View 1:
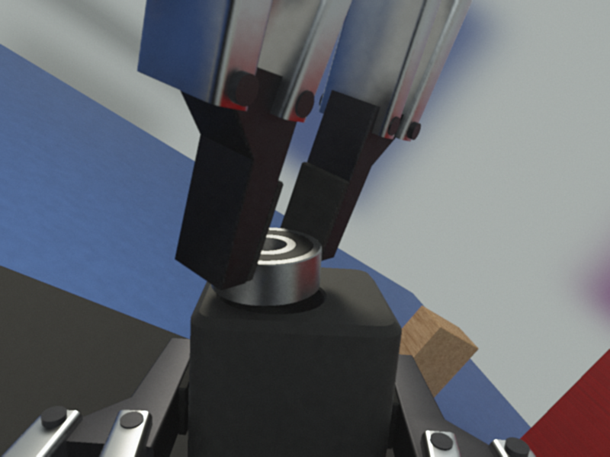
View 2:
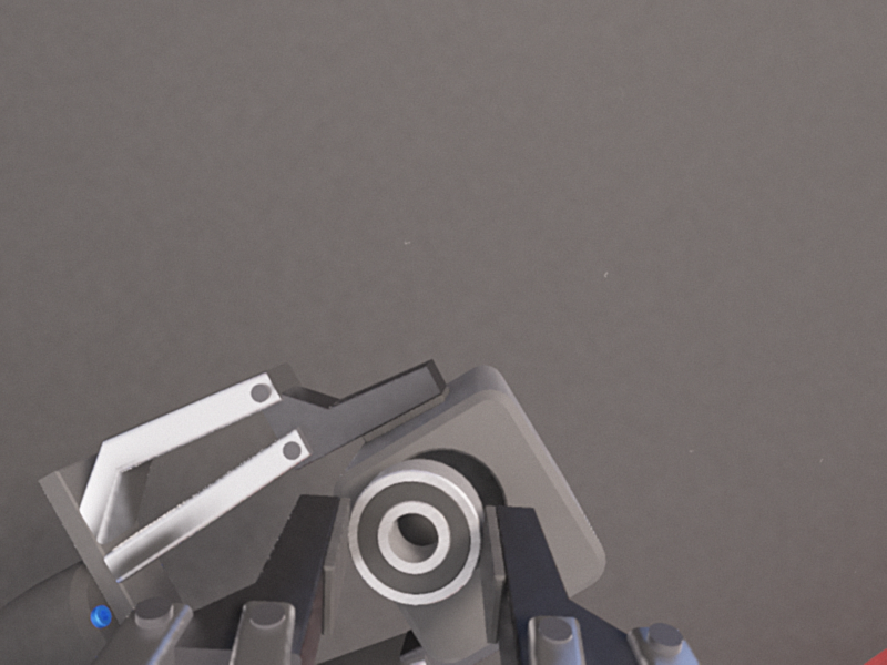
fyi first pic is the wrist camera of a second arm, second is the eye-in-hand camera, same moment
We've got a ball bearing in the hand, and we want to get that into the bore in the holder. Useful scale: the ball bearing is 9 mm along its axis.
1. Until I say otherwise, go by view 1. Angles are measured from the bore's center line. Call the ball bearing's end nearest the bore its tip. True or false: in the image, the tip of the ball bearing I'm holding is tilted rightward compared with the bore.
True

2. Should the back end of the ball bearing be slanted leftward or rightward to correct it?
It should be slanted rightward.

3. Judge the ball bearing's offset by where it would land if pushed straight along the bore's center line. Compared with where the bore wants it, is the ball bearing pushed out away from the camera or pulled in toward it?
Pulled in

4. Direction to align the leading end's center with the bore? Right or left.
right

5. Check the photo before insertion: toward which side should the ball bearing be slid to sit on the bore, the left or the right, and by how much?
The right, 1.5 mm

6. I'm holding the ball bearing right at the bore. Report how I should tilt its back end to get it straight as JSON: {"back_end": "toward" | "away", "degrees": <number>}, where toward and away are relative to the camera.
{"back_end": "away", "degrees": 4}

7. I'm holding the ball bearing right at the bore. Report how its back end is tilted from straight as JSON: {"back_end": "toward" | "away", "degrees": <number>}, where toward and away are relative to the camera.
{"back_end": "toward", "degrees": 4}

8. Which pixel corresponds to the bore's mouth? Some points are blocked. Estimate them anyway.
[272, 292]

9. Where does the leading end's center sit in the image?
[266, 281]

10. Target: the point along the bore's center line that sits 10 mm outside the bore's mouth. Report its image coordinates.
[274, 252]

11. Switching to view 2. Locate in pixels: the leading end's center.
[421, 522]

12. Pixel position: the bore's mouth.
[442, 512]

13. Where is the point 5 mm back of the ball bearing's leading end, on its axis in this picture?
[416, 530]

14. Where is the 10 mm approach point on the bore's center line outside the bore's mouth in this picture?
[440, 529]

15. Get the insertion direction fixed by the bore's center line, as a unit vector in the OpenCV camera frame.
[0.03, -0.04, 1.00]

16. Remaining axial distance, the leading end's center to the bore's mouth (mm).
4.0 mm

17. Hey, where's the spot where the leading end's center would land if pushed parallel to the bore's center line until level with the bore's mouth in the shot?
[422, 516]

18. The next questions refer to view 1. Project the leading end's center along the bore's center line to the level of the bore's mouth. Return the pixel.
[265, 297]

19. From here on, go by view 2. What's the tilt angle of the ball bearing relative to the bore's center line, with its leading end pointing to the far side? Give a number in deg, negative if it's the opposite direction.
-1
